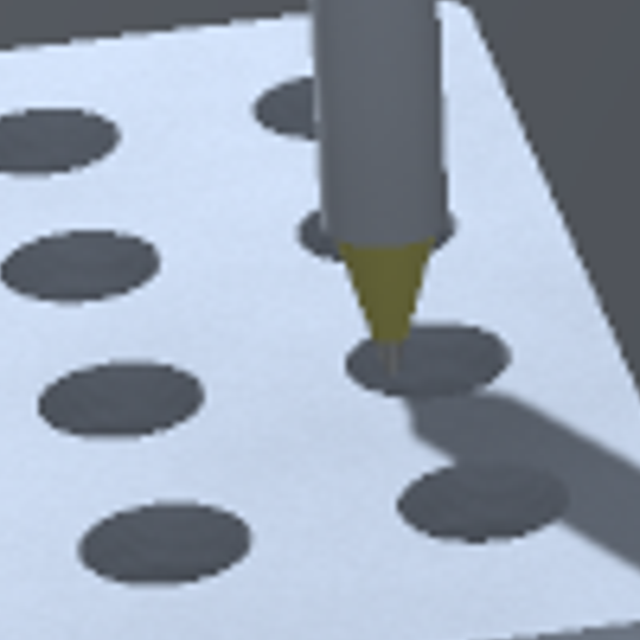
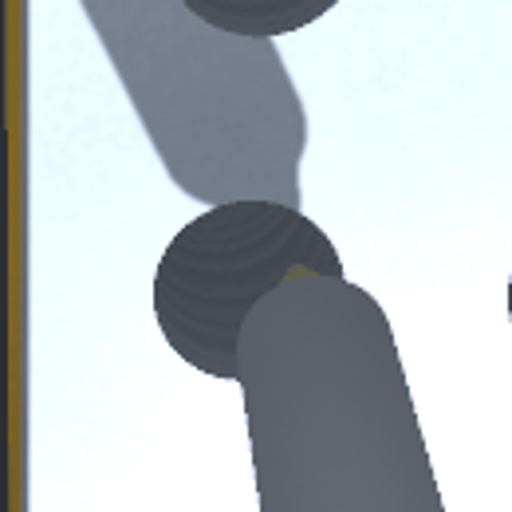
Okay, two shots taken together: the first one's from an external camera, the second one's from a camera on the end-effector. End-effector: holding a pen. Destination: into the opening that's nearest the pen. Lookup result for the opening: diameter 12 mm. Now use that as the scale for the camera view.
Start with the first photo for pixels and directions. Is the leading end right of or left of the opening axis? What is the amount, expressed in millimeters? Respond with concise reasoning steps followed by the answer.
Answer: Leading end at (391, 372), opening at (428, 360)
Gap along the axis ≈ 0.2 mm
Pushed straight in, it lands at (391, 374)
Its miss has a component of 37.8 px left
Scale that way ≈ 13.93 px/mm
Offset = 37.8 / 13.93 = 2.7 mm
Final answer: left, 2.7 mm
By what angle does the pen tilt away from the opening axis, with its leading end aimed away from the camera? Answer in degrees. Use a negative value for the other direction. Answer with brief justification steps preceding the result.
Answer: If it were straight, the pen would be seen about 63° from end-on
It's seen about 65° from end-on
Its tail end leans 65 - 63 = 2° away from the camera, so its leading end points towards the camera
Final answer: -2
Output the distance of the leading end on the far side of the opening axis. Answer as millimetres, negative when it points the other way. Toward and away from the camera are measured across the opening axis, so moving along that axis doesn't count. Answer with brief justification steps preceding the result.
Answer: The first photo: leading end at (391, 372), opening at (428, 360)
The second photo: leading end at (297, 270), opening at (249, 292)
Let g be the gap along the axis, d the offset away from the first photo's camera, and s the offset to the right in the first photo
s ≈ -2.7 mm
In the first photo it looks -0.7 mm out along the axis: 0.89 g + 0.45 d = -0.7
In the second photo it looks -0.5 mm out along the axis: 0.37 g + 0.85 d - 0.38 s = -0.5
Solving: g = 0.2 mm, d = -1.9 mm
Final answer: -1.9
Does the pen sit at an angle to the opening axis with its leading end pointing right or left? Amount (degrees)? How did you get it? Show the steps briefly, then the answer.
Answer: Leading end at (391, 372)
20 mm back along its center line: (379, 115)
If it were straight, that would be at (372, 120)
The difference has a component of 7.1 px right
At about 14.23 px/mm, that's 7.1 / 14.23 = 0.5 mm
Its tail end leans asin(0.5 / 20) = 1° that way, so its leading end points left
Final answer: left, 1°
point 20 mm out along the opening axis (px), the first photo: (410, 108)
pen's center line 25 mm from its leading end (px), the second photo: (337, 449)
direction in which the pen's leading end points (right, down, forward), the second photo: [-0.03, -0.42, 0.91]
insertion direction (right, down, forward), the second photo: [-0.06, -0.39, 0.92]
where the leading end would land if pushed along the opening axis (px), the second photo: (297, 269)
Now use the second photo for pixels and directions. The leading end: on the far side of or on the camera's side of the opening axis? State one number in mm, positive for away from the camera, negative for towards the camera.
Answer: -0.5
